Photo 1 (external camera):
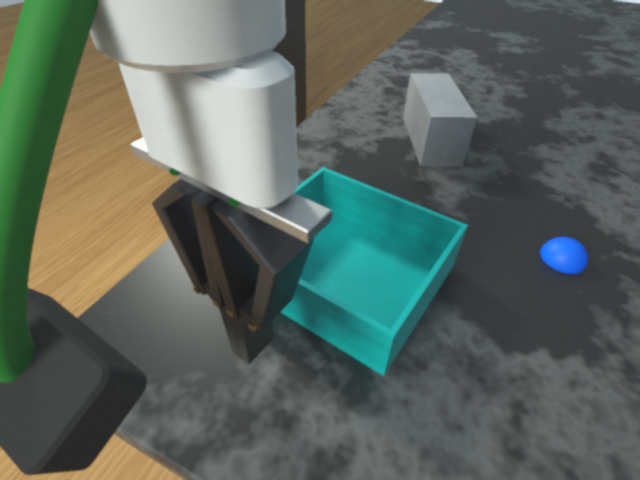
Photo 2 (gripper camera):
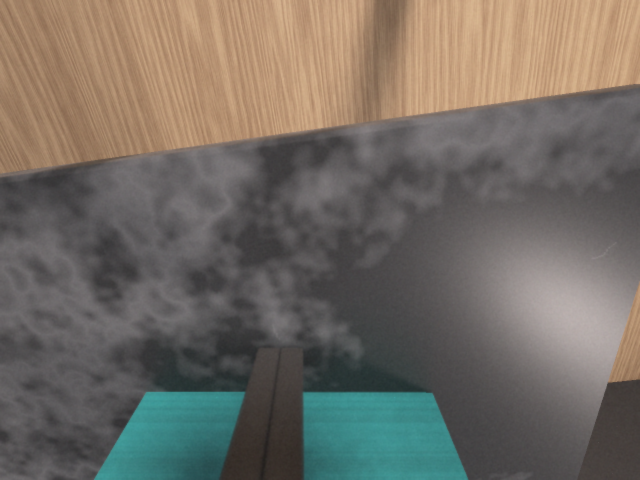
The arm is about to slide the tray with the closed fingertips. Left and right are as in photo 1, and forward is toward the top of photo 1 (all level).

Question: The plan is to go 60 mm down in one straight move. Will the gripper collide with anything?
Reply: Yes
